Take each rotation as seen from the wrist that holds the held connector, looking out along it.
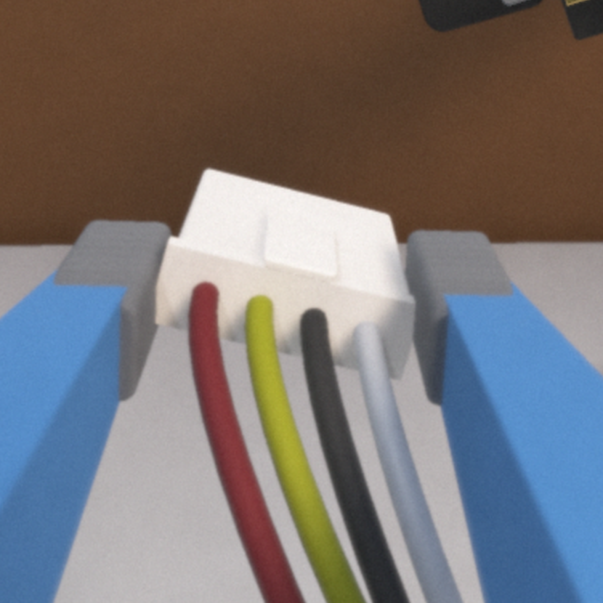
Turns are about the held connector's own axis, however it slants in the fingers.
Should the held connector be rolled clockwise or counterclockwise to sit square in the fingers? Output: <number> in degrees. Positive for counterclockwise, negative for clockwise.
+12.8
